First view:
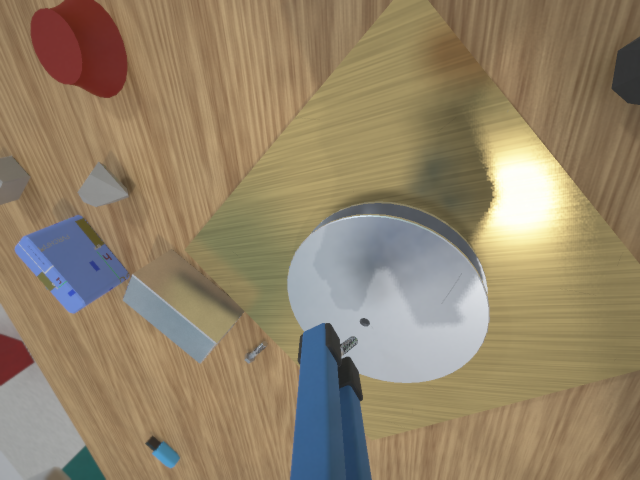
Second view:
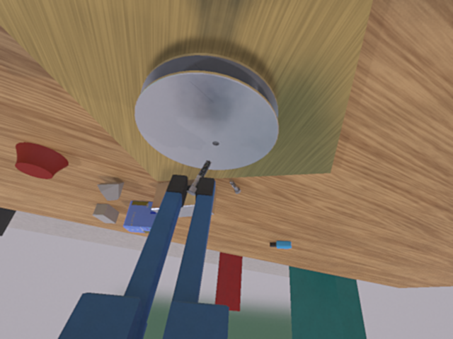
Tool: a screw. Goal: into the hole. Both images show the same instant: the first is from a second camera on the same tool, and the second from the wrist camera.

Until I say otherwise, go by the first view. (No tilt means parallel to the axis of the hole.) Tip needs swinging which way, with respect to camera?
Toward the camera.

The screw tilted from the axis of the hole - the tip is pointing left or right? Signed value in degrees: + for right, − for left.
18

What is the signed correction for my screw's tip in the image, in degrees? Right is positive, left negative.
-18°

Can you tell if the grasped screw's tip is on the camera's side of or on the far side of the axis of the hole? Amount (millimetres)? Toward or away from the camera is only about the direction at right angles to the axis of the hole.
camera's side, 2.0 mm

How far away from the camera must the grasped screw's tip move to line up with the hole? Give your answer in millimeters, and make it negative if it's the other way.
2.0
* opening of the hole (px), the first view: (364, 322)
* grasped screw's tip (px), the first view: (354, 340)
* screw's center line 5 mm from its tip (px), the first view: (347, 345)
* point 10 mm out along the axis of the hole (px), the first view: (359, 337)
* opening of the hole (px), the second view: (215, 143)
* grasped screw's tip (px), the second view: (209, 161)
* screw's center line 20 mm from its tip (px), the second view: (193, 188)
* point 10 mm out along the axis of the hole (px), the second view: (214, 156)
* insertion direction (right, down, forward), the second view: [0.08, -0.86, 0.51]
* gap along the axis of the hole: 14.5 mm
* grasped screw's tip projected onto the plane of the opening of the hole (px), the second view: (211, 142)
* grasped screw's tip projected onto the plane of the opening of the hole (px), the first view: (362, 317)
